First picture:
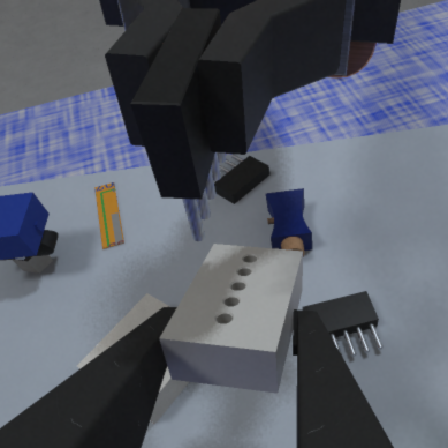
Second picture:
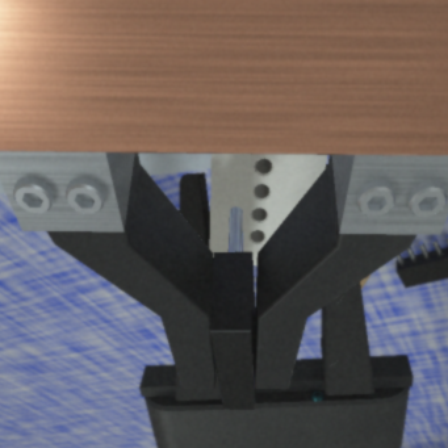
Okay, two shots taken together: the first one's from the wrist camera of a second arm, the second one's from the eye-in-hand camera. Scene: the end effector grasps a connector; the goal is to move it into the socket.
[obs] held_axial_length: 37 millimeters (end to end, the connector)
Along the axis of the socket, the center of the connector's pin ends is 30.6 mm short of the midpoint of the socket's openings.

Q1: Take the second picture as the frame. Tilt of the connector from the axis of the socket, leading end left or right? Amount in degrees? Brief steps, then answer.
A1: Leading end at (239, 253)
30 mm back along its center line: (236, 349)
If it were straight, that would be at (232, 330)
The difference has a component of 5.1 px right
At about 4.06 px/mm, that's 5.1 / 4.06 = 1.3 mm
Its tail end leans asin(1.3 / 30) = 2° that way, so its leading end points left
Answer: Left, 2°
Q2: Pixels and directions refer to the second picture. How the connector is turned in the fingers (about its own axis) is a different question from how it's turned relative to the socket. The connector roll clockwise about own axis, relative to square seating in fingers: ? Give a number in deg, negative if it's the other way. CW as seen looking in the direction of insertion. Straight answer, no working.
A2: -3
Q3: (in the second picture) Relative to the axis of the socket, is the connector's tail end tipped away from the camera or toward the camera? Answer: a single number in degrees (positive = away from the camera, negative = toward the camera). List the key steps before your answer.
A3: Leading end at (239, 253)
30 mm back along its center line: (236, 349)
If it were straight, that would be at (232, 330)
The difference has a component of 21.5 px away from the camera
At about 2.91 px/mm, that's 21.5 / 2.91 = 7.4 mm
Its tail end leans asin(7.4 / 30) = 14° that way, so its leading end points toward the camera
Answer: +14
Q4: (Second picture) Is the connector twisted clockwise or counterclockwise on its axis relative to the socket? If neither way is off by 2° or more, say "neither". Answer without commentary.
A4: Counterclockwise
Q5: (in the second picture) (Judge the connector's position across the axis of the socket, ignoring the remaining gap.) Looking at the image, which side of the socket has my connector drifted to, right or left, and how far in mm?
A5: Left, 5.1 mm
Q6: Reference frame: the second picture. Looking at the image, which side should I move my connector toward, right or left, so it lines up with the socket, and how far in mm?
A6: Right, 5.1 mm
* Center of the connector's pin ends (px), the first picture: (210, 195)
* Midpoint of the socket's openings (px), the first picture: (238, 285)
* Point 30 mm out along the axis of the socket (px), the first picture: (228, 198)
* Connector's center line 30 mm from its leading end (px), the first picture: (188, 85)
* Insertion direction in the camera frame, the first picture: [0.01, 0.76, 0.65]
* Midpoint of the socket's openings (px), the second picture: (261, 192)
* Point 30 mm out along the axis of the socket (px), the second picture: (258, 253)
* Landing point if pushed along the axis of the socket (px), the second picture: (245, 191)
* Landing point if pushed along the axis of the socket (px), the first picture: (223, 284)
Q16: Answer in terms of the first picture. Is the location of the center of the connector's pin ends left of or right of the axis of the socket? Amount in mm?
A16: Left, 4.8 mm
